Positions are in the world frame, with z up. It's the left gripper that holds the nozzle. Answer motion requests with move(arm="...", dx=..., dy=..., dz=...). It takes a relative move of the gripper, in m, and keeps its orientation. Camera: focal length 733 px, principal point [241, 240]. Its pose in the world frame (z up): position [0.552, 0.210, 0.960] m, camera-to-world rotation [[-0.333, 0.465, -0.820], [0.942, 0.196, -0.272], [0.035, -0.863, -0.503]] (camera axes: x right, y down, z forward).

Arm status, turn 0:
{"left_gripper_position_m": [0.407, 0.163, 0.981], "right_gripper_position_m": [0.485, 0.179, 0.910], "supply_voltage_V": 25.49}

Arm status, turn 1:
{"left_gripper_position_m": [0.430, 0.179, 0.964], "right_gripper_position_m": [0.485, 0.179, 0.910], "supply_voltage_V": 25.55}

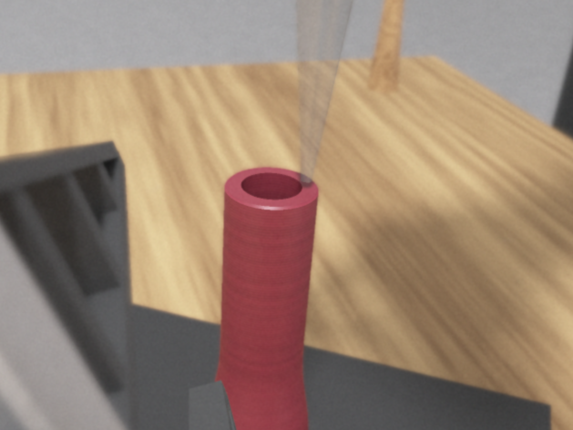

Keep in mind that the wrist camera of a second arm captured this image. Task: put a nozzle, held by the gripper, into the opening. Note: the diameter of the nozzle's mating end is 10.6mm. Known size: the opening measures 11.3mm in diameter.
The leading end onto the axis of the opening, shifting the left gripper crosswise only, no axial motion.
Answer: move(arm="left", dx=0.002, dy=-0.006, dz=0.000)

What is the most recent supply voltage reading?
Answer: 25.55 V

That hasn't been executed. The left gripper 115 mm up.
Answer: move(arm="left", dx=0.000, dy=0.000, dz=0.115)

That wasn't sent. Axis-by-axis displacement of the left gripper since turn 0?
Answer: [0.023, 0.016, -0.017]
